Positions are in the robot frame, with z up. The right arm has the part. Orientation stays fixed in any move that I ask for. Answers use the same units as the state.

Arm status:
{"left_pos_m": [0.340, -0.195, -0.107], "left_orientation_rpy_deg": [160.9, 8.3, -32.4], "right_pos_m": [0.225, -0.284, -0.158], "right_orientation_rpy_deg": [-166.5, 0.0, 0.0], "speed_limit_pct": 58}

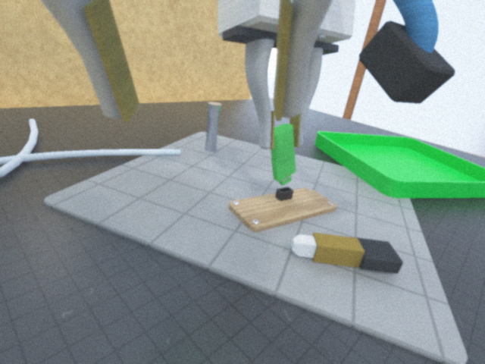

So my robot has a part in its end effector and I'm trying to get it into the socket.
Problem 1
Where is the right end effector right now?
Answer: [0.225, -0.284, -0.158]
